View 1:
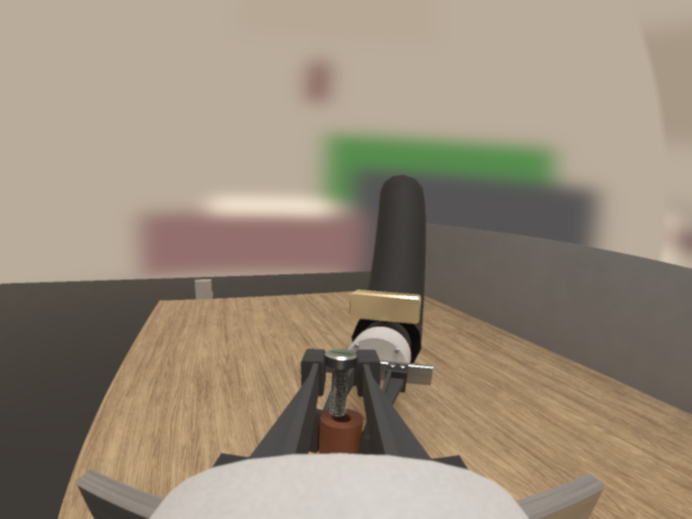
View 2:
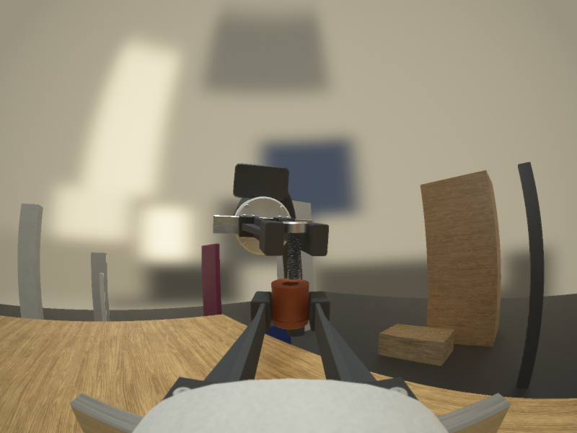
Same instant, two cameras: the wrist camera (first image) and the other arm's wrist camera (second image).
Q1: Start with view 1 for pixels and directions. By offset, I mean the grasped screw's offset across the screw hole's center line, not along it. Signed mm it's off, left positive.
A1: 2.4 mm
